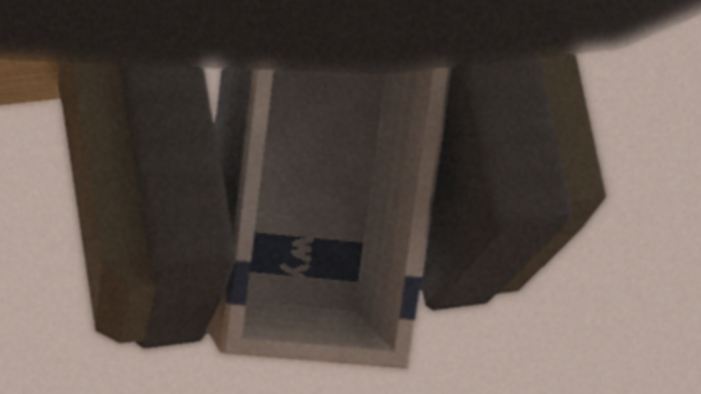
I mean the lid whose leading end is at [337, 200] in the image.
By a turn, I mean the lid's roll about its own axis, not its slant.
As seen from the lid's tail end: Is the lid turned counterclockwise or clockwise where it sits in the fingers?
counterclockwise
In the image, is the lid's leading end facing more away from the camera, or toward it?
toward
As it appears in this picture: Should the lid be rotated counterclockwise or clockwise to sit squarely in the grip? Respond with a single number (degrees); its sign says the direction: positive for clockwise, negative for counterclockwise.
-12
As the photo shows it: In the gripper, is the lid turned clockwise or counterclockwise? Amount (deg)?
clockwise, 12°
